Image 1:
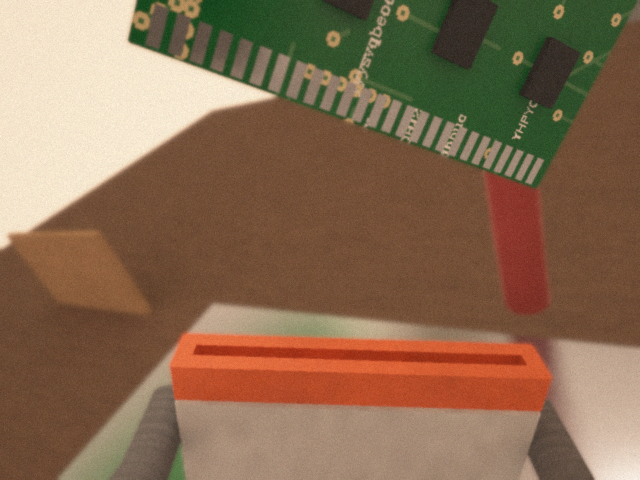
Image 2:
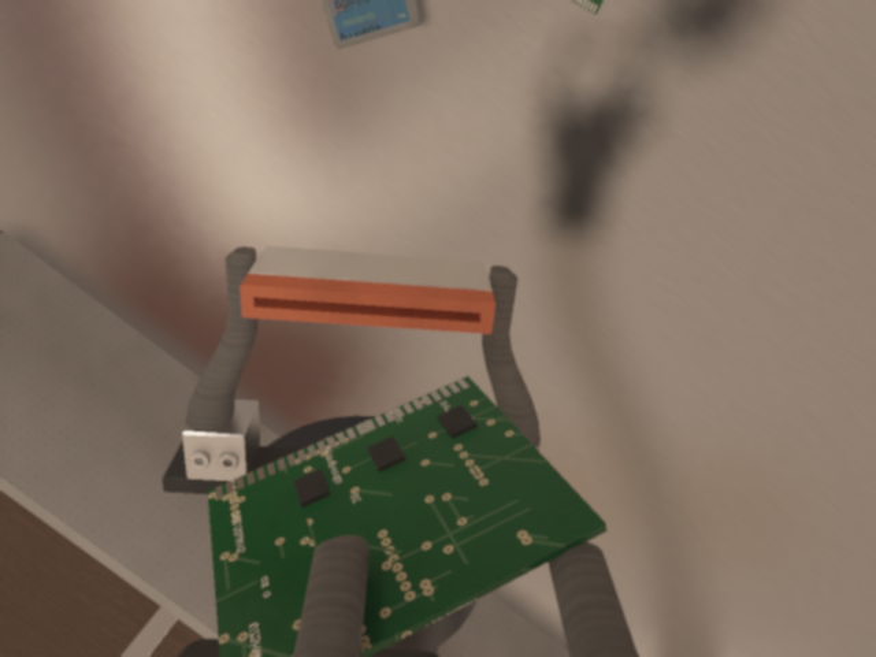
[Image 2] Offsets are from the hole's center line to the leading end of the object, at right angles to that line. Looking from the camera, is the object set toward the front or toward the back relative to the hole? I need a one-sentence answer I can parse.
It is set toward the back.
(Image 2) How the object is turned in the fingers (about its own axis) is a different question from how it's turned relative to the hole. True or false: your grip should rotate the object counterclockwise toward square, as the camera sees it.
False
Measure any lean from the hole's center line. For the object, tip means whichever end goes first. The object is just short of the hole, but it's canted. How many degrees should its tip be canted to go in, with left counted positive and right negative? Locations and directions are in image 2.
-18°
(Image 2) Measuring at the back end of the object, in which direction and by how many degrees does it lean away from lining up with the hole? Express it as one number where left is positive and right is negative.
-18°
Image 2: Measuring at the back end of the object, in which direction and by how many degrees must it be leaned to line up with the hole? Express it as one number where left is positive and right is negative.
+18°
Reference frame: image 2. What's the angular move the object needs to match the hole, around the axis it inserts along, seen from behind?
20 degrees clockwise
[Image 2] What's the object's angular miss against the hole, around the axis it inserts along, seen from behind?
20 degrees counterclockwise
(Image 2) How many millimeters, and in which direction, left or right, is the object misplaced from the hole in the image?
0.6 mm, left
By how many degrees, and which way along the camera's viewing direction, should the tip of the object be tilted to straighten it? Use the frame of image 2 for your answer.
9° toward the camera
